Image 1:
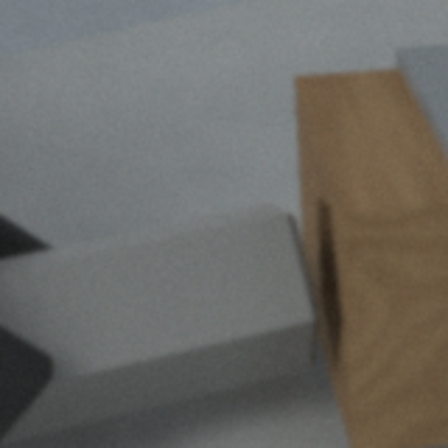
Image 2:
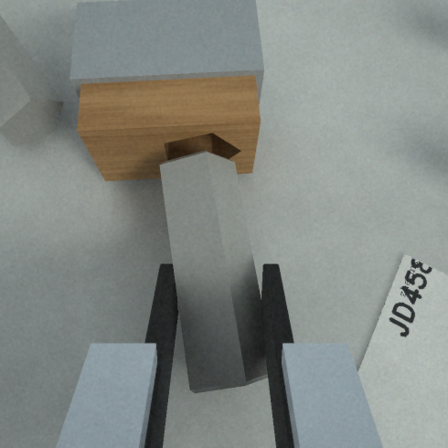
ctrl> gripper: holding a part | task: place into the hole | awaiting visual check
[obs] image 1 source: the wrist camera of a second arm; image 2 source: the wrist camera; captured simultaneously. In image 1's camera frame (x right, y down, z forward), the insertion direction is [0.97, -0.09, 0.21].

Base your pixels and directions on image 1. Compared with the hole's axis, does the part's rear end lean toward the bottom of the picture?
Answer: Yes
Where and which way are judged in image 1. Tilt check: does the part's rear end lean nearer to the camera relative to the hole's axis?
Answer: Yes
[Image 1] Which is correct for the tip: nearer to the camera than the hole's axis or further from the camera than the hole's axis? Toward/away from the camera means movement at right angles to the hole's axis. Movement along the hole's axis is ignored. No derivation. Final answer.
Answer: Further
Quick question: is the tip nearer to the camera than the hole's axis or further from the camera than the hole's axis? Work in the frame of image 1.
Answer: Further
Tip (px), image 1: x=300, y=278
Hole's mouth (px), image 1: x=329, y=277
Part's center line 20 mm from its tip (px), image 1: x=169, y=307
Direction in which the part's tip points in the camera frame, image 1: [0.94, -0.21, 0.27]
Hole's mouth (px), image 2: x=200, y=153
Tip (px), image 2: x=194, y=165
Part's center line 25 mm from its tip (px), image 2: x=205, y=235
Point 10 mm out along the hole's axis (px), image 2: x=201, y=179
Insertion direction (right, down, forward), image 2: [-0.06, -0.91, 0.41]
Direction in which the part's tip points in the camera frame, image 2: [-0.17, -0.93, 0.33]
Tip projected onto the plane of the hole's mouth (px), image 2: x=193, y=154
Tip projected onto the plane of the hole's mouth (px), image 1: x=327, y=275
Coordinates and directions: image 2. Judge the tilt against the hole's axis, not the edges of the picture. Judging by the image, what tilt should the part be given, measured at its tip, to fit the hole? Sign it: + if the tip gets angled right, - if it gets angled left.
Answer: 6.2°
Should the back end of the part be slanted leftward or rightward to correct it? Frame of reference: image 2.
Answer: It should be slanted leftward.
